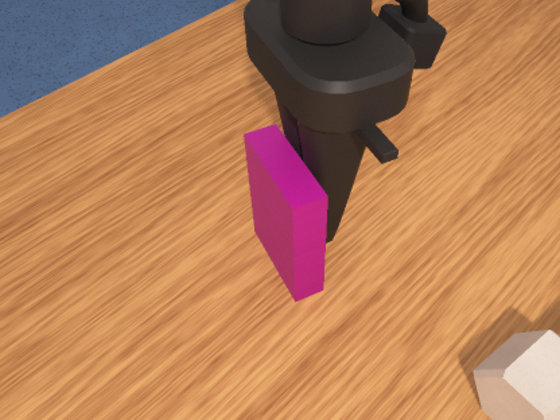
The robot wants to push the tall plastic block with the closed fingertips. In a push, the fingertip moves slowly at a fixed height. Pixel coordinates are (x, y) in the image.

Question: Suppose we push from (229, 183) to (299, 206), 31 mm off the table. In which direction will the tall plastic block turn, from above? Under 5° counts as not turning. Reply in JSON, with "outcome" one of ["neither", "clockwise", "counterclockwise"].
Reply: {"outcome": "clockwise"}
